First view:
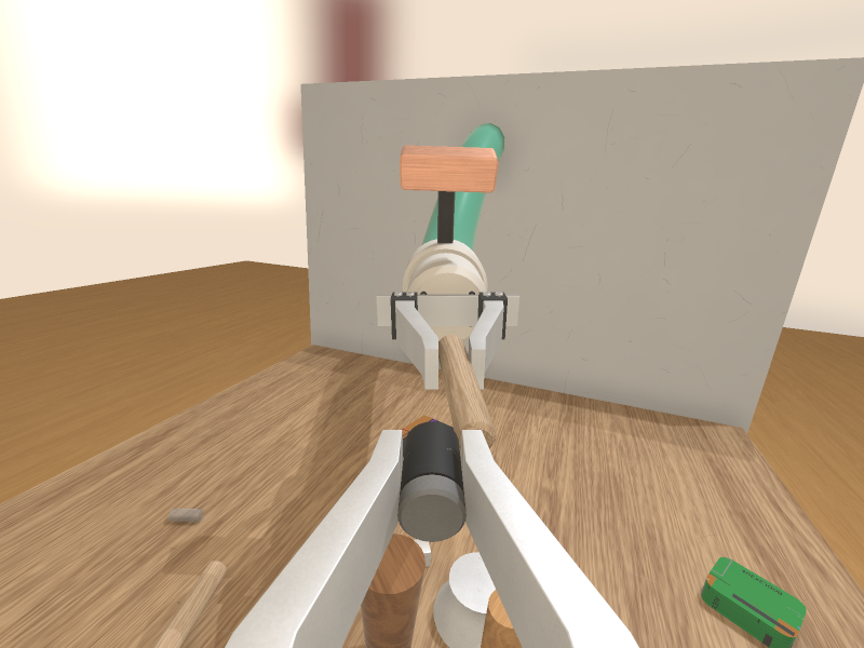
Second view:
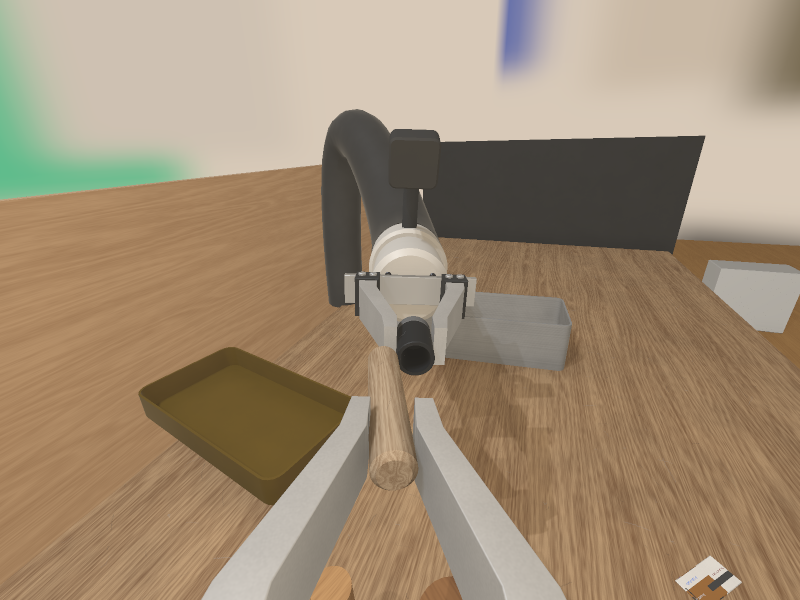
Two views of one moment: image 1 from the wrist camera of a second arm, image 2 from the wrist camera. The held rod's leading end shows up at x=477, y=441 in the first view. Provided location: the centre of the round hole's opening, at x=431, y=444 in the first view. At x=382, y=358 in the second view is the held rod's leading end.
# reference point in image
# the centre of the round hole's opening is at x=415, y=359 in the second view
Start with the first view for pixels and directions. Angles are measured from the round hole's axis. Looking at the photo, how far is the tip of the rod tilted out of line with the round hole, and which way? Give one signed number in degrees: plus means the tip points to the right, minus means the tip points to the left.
5°
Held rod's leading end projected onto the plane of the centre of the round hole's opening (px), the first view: x=477, y=442
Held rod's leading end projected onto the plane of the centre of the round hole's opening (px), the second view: x=382, y=357
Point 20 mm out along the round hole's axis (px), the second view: x=417, y=381
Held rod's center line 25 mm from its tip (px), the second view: x=385, y=383
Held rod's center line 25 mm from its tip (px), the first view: x=466, y=402
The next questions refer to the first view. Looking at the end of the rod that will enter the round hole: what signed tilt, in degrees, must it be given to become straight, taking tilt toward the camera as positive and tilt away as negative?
4°
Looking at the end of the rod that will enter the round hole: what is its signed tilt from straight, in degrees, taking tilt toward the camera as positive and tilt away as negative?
-4°
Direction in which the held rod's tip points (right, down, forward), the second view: [-0.09, -0.29, 0.95]
